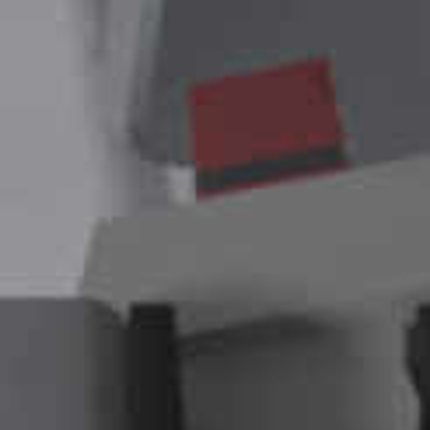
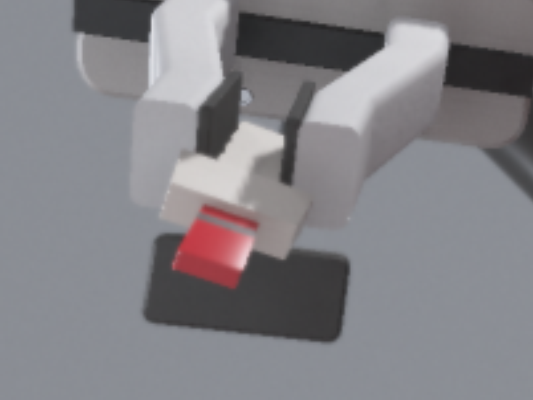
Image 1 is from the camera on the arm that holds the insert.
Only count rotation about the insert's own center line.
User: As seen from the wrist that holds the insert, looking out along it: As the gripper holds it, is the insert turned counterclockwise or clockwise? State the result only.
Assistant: counterclockwise
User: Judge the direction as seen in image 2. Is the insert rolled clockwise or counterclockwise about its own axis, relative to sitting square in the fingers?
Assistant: clockwise
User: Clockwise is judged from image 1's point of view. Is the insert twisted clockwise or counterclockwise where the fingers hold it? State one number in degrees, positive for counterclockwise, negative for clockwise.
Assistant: +13
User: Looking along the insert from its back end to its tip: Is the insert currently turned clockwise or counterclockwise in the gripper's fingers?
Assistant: counterclockwise
